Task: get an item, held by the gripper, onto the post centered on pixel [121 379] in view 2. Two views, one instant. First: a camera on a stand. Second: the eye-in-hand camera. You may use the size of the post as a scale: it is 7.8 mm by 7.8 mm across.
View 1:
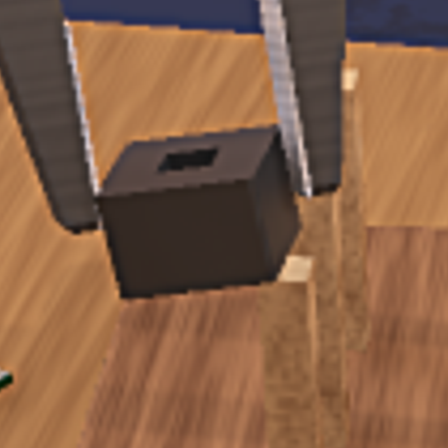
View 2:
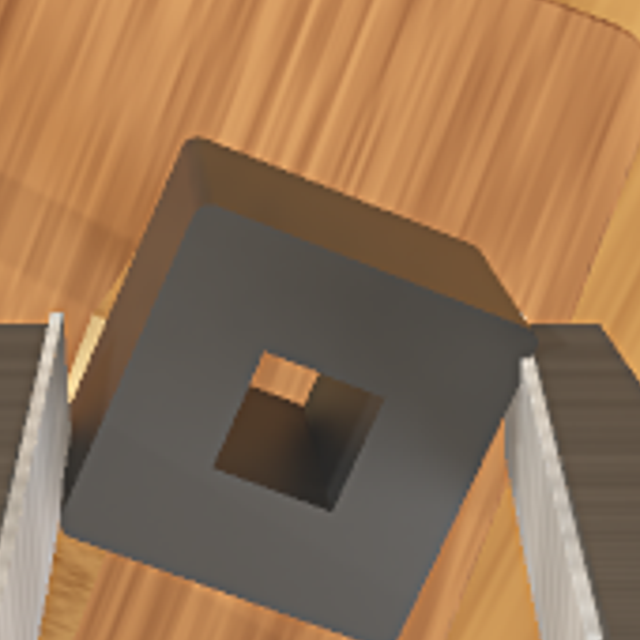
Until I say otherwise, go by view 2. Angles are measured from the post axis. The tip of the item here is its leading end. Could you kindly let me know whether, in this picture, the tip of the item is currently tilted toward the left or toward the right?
The tip is tilted toward the left.
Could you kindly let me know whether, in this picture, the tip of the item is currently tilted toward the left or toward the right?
The tip is tilted toward the left.
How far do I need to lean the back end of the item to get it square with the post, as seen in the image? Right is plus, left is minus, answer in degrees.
-7°
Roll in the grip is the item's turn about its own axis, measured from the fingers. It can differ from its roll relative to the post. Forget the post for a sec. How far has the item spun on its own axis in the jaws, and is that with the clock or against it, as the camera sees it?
24 degrees with the clock
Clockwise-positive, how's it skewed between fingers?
+24°
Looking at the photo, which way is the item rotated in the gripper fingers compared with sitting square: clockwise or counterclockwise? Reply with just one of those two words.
clockwise
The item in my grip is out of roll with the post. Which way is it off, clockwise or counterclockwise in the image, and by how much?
Clockwise, by 2°.
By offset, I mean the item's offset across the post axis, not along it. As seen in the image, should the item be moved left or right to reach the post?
Left
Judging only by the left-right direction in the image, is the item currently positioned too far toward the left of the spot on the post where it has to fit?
No
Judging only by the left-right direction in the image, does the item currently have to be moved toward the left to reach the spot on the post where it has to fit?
Yes
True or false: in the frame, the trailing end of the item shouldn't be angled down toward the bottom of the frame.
True
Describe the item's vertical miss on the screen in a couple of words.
Too far up
